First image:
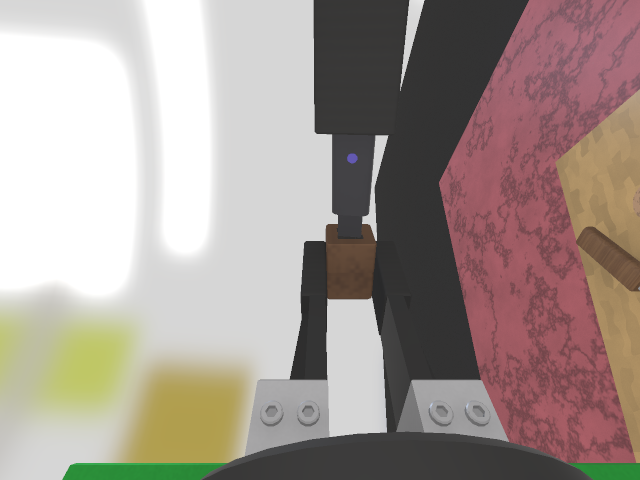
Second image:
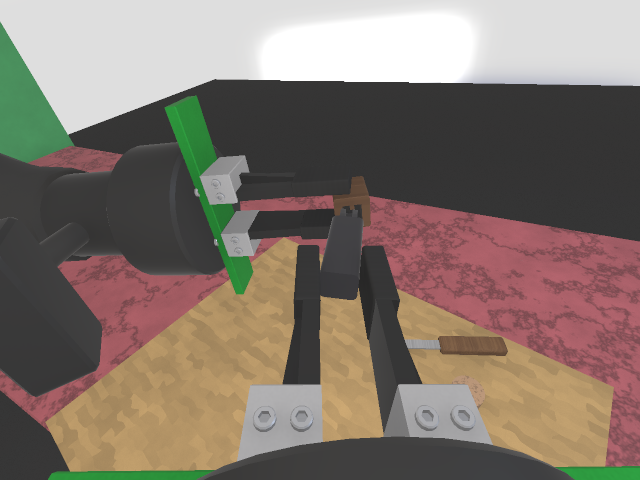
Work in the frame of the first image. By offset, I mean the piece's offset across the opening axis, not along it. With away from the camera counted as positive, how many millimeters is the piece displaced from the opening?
-2 mm
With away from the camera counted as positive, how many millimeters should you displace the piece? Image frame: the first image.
2 mm
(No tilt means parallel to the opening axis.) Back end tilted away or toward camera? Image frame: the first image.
toward
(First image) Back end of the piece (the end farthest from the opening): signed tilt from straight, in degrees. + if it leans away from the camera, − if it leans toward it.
-10°
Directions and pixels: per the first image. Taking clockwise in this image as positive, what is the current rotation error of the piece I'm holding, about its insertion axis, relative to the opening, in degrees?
+9°
